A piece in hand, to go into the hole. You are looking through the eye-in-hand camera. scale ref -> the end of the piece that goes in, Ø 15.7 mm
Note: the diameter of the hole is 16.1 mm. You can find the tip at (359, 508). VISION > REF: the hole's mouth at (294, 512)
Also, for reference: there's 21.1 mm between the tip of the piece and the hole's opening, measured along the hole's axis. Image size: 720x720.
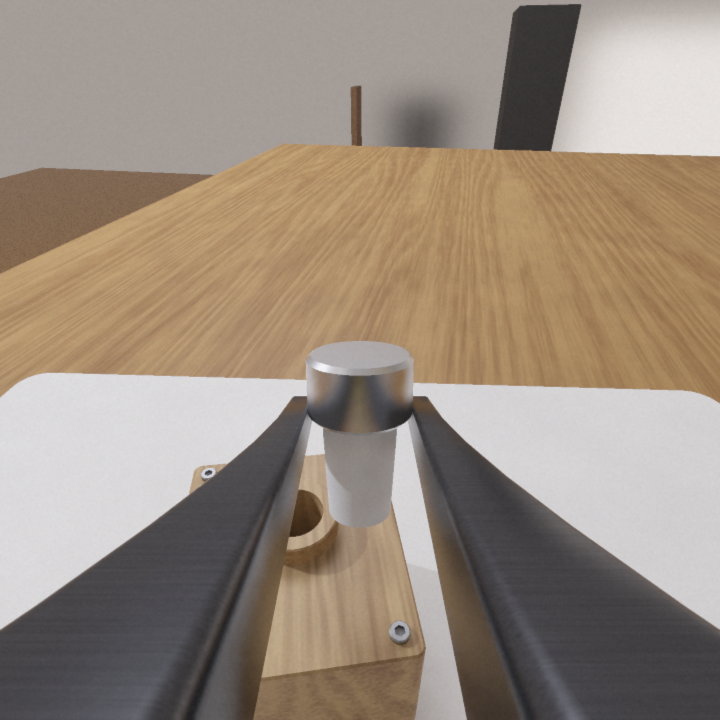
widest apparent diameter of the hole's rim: 59 px
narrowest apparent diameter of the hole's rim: 46 px
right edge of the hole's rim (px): (323, 508)
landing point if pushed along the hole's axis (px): (360, 563)
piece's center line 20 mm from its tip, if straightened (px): (359, 443)

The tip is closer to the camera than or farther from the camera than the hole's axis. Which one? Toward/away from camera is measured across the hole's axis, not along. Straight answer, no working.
closer

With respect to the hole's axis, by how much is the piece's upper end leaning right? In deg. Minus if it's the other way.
2.3

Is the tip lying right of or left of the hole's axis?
right

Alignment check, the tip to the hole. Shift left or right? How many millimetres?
16.3 mm left

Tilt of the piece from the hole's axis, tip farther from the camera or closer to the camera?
closer
